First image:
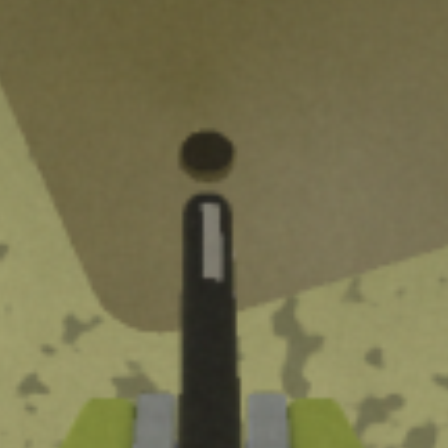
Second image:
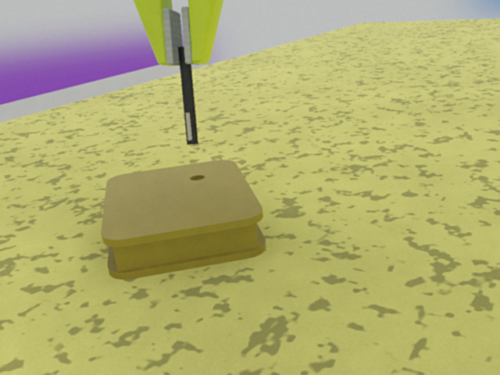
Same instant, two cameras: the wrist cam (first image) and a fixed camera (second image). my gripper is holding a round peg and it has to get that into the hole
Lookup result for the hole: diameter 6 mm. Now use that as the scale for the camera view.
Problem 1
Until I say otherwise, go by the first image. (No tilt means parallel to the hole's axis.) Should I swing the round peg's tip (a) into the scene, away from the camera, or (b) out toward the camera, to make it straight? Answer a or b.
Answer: a

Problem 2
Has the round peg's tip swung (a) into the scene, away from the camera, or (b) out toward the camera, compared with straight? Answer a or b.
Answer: b
